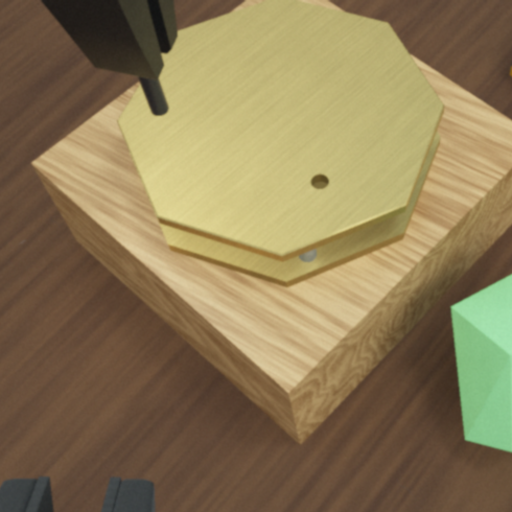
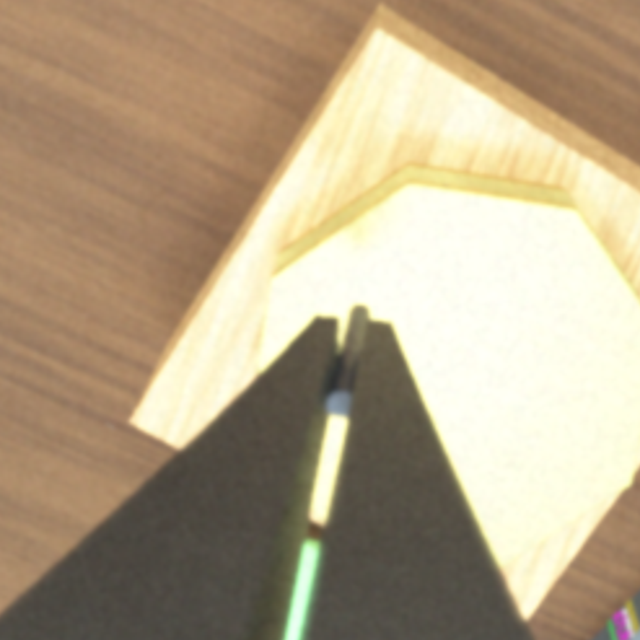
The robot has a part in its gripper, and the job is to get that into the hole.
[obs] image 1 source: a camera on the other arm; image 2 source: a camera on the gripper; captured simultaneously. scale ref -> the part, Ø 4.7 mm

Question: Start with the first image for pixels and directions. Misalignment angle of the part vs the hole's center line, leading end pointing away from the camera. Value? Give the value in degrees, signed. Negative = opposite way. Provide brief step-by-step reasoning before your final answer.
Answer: If it were straight, the part would be seen about 42° from end-on
It's seen about 39° from end-on
Its rear end leans 42 - 39 = 3° nearer to the camera, so its leading end points further from the camera
Answer: 3

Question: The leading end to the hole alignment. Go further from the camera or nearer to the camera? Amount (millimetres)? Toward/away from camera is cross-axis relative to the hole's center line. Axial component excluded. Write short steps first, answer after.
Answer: The first image: leading end at [159, 108], hole at [319, 181]
The second image: leading end at [360, 313], hole at [358, 451]
Let g be the gap along the axis, d the offset away from the first image's camera, and s the offset to the right in the first image
s ≈ -36.9 mm
In the first image it looks 21.5 mm out along the axis: 0.57 g + 0.81 d + 0.12 s = 21.5
In the second image it looks -25.6 mm out along the axis: 0.49 g - 0.4 d + 0.78 s = -25.6
Solving: g = 20.7 mm, d = 17.4 mm
Answer: Nearer, 17.4 mm
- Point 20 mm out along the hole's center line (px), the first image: [316, 135]
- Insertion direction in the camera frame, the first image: [0.02, 0.49, 0.87]
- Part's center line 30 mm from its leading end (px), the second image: [346, 382]
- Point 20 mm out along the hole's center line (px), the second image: [355, 501]
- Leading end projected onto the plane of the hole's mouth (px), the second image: [363, 276]
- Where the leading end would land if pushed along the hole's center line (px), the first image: [175, 157]
